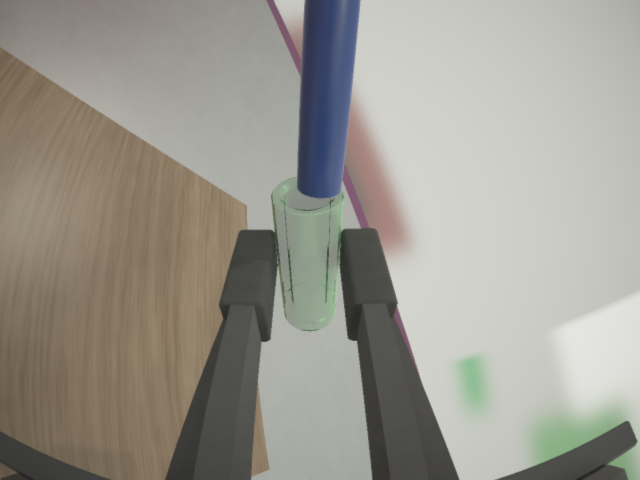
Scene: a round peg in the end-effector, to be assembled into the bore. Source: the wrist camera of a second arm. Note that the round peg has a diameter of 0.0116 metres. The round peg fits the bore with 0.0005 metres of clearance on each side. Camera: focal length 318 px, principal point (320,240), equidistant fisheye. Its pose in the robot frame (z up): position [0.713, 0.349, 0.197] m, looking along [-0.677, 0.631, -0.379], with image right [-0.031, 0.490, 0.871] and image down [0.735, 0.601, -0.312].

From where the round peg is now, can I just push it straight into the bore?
Not yet. Tilt the round peg's rear end 2.9° left and 2.4° towards the camera, pivoting on its tip. Shift the round peg 3.1 mm left and 0.7 mm away from the camera. Then push it straight in.

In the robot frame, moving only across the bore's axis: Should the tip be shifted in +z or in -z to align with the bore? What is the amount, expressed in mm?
-z, 2.7 mm

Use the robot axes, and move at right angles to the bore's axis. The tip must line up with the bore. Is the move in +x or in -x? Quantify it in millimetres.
-x, 0.5 mm

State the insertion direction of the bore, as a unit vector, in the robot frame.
[0.11, 0.86, -0.49]

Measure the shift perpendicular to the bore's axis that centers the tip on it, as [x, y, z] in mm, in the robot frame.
[-0.5, -1.5, -2.7]

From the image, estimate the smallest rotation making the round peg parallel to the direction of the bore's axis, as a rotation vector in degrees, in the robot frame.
[3, 1, 2]

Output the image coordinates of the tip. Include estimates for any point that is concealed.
(319,186)

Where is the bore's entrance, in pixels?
(307,192)

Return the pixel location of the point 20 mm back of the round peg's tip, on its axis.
(324,112)

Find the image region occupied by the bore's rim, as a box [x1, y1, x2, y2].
[283, 180, 331, 206]

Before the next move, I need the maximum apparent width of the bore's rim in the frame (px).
48 px

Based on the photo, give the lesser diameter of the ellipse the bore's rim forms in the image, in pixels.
26 px

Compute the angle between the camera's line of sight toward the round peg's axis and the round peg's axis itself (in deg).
60.9°

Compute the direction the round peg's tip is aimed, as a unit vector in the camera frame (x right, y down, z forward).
[-0.06, 0.78, 0.63]

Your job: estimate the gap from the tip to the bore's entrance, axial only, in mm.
2.3 mm

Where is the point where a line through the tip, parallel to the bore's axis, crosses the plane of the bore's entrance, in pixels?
(319,194)

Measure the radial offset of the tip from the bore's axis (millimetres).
3.2 mm
